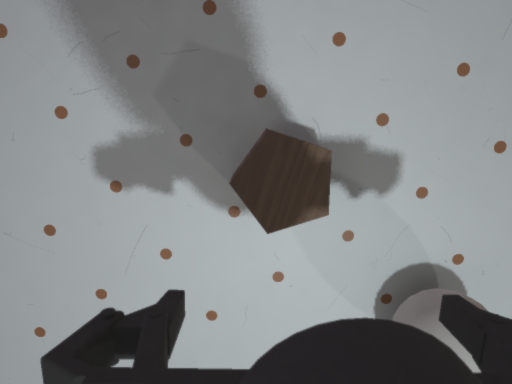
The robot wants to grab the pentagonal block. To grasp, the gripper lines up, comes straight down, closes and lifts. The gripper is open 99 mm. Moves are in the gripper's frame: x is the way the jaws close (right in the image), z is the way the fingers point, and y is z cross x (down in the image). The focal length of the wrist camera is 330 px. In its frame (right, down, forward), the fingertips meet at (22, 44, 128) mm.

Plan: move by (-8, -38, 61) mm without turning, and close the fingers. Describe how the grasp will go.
The fingers miss it, and close on air.

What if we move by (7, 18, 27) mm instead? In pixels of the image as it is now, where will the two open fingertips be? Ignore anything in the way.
(211, 306) and (418, 309)

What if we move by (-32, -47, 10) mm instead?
(104, 177) and (361, 182)
